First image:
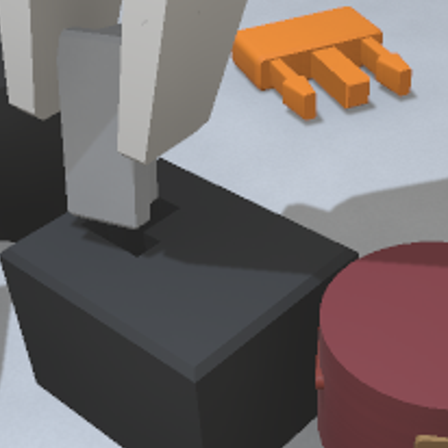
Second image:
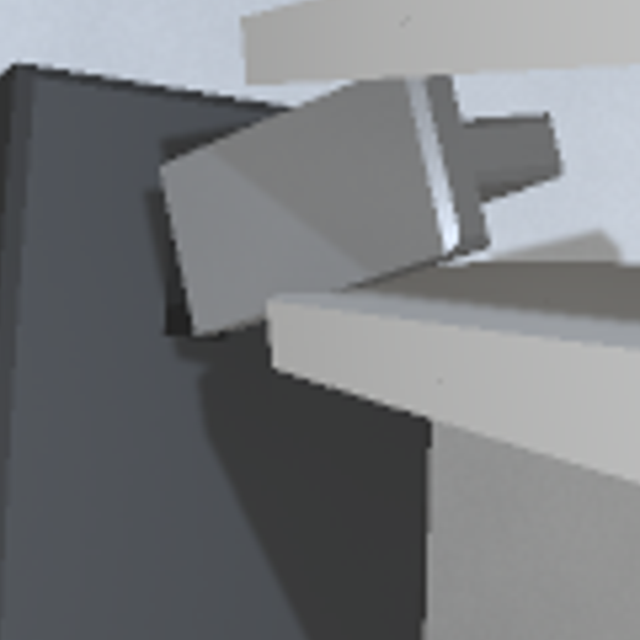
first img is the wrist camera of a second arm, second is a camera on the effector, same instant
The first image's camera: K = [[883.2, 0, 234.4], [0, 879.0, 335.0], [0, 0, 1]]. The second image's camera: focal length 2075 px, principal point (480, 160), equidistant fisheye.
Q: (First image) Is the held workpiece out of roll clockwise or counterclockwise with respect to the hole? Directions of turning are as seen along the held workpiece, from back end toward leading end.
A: counterclockwise
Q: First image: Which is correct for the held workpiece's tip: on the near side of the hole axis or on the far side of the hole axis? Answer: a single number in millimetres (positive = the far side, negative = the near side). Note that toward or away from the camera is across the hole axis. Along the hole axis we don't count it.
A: -1.4
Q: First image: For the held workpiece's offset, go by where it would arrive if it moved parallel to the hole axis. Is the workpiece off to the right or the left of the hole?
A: It's off to the left.
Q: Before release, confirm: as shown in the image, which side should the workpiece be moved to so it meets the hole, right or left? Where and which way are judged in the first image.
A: Right
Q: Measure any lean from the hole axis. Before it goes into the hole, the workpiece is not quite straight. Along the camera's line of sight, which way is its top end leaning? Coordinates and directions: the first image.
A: Away from the camera
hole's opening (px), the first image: (139, 220)
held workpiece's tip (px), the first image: (124, 211)
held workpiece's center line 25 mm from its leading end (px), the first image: (117, 40)
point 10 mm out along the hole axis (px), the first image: (130, 165)
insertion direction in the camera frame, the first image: [0.05, 0.73, 0.69]
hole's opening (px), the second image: (251, 255)
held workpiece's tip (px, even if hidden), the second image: (237, 244)
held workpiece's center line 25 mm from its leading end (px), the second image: (480, 154)
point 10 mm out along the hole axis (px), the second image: (310, 235)
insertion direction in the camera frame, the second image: [-0.50, 0.18, 0.85]
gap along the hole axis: 3.1 mm
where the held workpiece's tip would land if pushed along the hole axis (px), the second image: (220, 250)
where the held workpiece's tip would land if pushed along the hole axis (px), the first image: (127, 228)
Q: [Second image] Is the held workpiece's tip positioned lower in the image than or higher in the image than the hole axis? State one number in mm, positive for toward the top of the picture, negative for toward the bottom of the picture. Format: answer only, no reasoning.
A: 1.0
